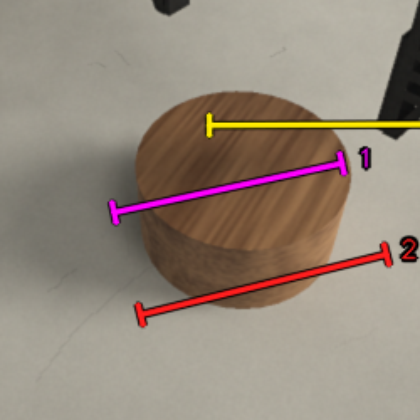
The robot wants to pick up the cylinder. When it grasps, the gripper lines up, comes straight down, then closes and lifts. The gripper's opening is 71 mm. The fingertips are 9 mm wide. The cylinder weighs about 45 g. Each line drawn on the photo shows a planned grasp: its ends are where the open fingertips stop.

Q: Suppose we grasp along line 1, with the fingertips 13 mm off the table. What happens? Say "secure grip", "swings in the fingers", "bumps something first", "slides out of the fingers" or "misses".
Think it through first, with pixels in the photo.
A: Open fingertips: (114, 212) and (341, 163)
Way in: clear.
The fingers overlap it by 15 mm from their tips.
Width at the pads: 57 mm
Once gripped, the pads press on it head-on.
Weight: about 45 g
Center of mass: (239, 193), 4 mm horizontally from the middle of where it's gripped
The pads can hold that.
Answer: secure grip
